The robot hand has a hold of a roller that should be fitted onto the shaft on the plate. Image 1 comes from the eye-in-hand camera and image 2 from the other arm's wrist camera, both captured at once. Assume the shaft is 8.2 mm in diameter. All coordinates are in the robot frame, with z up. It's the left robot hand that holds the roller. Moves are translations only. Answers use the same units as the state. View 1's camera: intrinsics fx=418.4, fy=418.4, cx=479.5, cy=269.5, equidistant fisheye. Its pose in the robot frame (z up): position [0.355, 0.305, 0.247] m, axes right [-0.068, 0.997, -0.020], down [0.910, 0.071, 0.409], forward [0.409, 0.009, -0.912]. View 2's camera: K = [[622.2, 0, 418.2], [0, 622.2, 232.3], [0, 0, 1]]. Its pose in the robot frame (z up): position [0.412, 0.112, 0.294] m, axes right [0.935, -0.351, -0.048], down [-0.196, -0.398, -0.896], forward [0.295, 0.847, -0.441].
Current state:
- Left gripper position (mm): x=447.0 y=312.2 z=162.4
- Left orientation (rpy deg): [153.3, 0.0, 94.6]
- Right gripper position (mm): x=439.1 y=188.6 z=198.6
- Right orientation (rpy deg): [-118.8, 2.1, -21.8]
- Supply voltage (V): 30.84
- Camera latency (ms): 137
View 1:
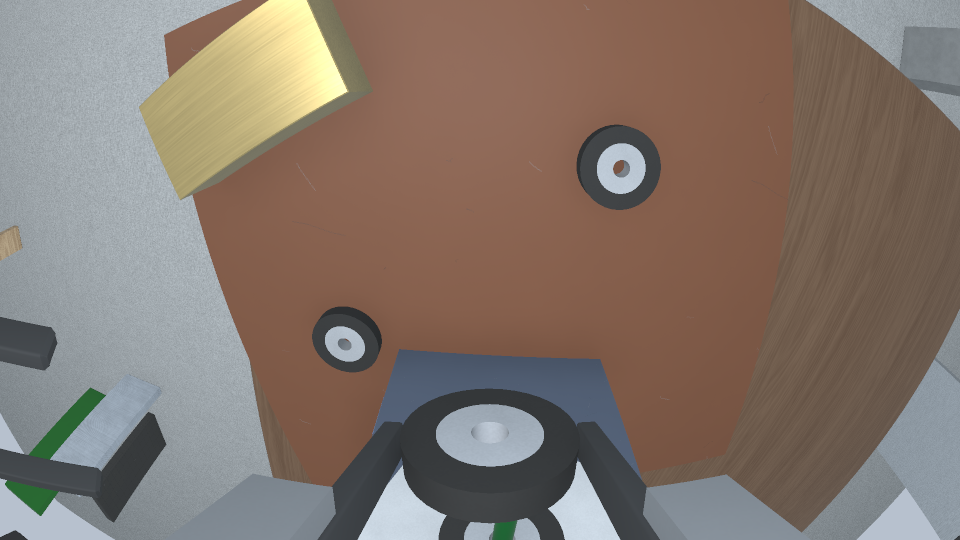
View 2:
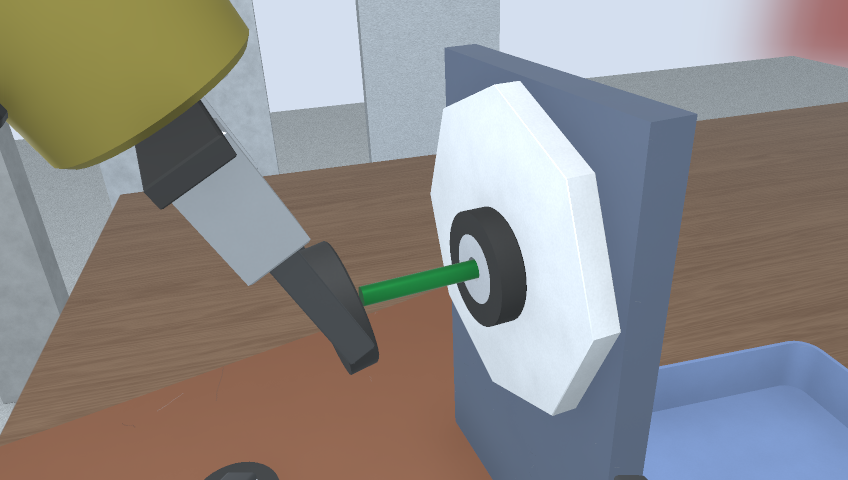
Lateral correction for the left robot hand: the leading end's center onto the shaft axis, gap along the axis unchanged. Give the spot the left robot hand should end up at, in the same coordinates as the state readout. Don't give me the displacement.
x=446.9 y=321.2 z=157.5
